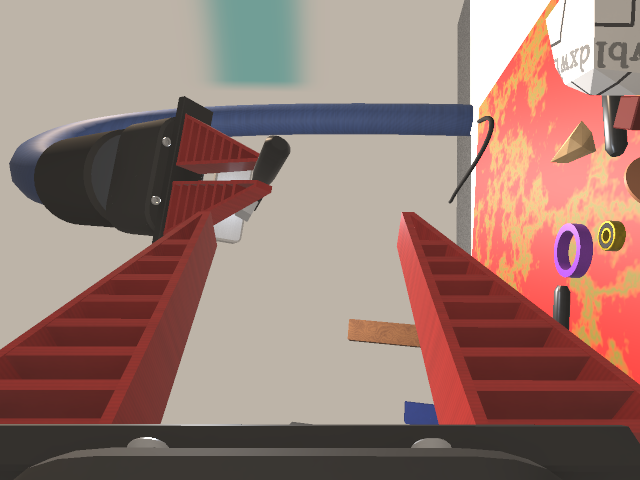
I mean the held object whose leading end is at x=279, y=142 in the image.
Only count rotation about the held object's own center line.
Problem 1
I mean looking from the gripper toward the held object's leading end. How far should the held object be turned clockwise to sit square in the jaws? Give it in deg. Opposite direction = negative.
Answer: +20
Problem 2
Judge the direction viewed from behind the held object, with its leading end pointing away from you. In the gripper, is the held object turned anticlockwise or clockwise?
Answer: Anticlockwise
